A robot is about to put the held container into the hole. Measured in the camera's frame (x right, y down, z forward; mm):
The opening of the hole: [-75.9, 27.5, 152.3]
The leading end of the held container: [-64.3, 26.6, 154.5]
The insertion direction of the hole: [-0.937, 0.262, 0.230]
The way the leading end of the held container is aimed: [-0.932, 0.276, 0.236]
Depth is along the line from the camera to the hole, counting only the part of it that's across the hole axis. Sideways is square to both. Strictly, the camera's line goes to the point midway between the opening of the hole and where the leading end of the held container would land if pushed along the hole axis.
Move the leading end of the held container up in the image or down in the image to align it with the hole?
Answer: Up
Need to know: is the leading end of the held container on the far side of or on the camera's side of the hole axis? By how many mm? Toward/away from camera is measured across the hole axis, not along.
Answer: 4.9 mm to the far side
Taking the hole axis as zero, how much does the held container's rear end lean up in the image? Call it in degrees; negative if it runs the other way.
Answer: 1
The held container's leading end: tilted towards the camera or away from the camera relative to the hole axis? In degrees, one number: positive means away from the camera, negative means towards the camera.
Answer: 0
